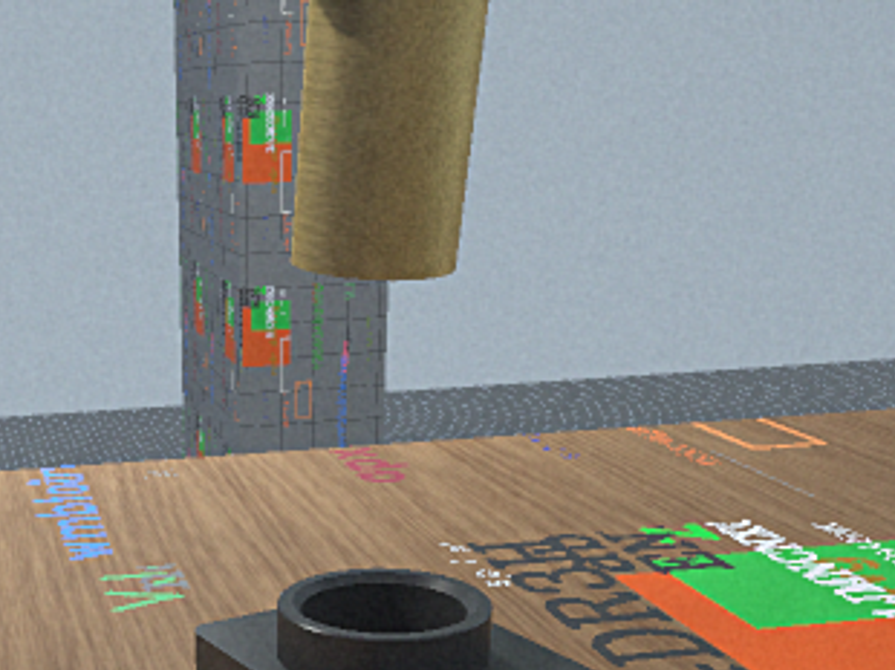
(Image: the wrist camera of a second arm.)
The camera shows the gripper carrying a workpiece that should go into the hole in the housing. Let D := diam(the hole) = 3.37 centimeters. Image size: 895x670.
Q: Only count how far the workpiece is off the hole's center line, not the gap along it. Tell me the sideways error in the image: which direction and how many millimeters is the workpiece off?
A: Left, 4.4 mm
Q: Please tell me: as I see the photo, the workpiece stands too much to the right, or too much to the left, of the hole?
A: Too much to the left
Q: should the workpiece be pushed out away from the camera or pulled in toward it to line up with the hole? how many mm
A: pulled in toward the camera, 8.0 mm
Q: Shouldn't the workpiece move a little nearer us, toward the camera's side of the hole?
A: Yes
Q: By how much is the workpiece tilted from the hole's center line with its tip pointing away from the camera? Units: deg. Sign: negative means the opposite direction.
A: 4
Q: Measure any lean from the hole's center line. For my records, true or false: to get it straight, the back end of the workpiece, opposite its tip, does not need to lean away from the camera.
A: False
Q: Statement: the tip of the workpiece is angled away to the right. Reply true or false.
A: false
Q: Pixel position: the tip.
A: [372, 264]
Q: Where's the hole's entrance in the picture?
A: [383, 601]
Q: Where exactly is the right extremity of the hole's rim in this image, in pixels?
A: [467, 602]
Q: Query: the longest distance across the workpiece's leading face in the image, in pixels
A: 165
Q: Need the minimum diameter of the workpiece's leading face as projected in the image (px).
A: 31
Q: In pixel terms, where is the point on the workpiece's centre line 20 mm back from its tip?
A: [383, 152]
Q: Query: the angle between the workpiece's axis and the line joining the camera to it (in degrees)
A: 80
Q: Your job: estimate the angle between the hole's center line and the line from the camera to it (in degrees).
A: 70
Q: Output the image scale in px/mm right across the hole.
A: 5.0
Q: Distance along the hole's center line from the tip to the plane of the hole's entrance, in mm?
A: 65.5 mm
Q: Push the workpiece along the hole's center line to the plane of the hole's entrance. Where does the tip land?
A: [362, 587]
